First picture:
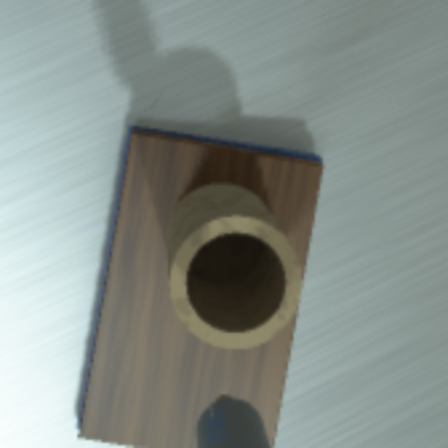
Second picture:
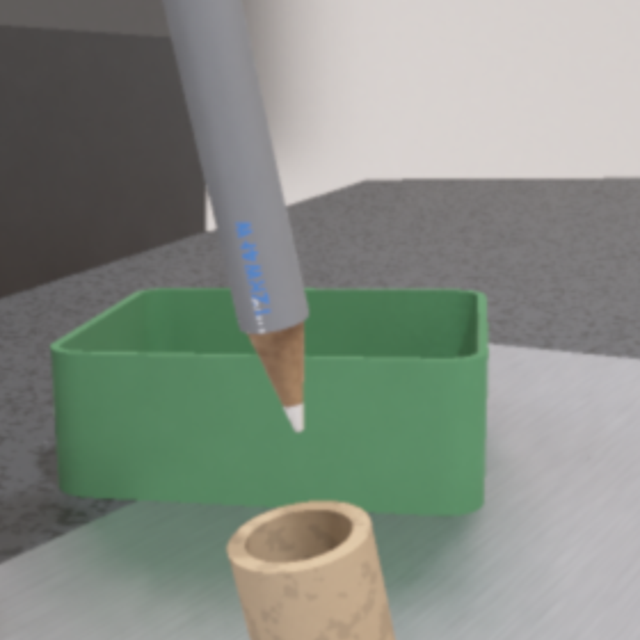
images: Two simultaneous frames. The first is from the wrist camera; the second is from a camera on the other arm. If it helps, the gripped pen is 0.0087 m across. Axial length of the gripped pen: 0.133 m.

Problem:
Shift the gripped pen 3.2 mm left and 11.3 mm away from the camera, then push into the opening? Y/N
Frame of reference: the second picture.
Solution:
Yes. It's already straight, so go ahead.

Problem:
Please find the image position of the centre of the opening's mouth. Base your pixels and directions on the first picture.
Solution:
(236, 282)

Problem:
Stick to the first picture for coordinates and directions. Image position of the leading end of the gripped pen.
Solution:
(222, 395)

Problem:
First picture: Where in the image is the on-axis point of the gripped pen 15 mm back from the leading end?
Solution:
(230, 432)

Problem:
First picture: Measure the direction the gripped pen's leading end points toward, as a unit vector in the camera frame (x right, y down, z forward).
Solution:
[-0.03, -0.02, 1.00]

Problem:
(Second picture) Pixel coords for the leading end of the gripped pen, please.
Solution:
(298, 430)

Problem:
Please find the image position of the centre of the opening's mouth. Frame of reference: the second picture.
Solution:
(298, 535)

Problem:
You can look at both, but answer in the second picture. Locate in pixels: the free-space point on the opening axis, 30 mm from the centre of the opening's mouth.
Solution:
(252, 337)

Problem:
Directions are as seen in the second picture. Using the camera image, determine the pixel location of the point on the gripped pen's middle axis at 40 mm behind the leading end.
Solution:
(228, 119)

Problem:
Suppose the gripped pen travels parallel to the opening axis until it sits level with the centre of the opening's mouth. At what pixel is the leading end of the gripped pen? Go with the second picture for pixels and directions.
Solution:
(330, 567)

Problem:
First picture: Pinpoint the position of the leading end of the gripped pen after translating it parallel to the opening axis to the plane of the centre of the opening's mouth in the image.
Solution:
(214, 355)

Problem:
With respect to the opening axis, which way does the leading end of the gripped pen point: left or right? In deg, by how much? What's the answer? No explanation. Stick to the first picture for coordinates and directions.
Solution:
0°
